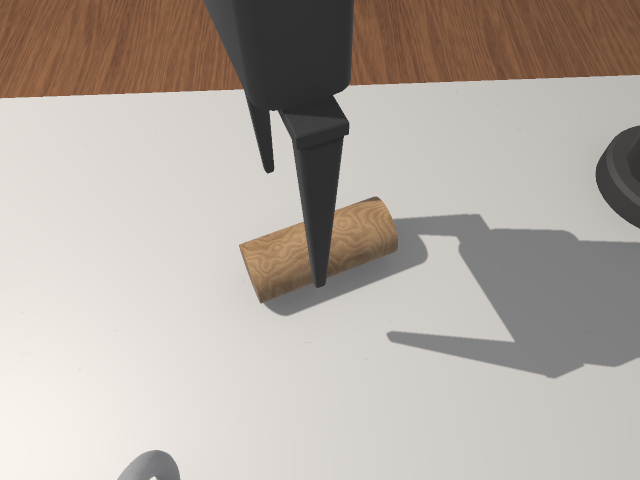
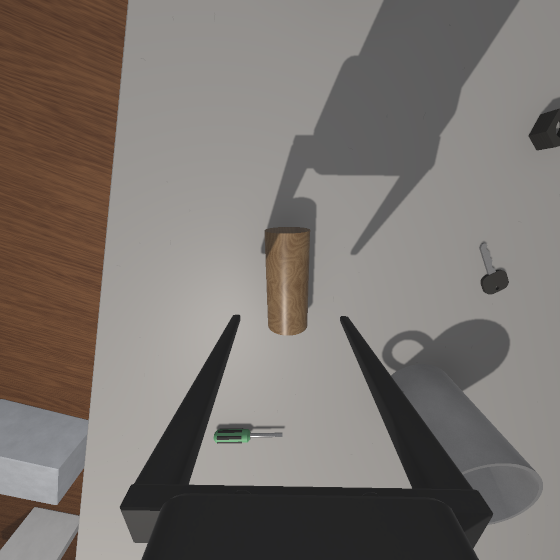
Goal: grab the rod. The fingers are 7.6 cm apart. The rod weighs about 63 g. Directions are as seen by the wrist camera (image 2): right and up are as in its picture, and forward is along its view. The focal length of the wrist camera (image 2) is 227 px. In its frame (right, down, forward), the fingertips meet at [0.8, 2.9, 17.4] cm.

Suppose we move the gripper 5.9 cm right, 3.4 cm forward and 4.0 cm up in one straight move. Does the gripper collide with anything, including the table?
Yes

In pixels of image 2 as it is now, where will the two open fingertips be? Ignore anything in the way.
[311, 267] and [394, 268]
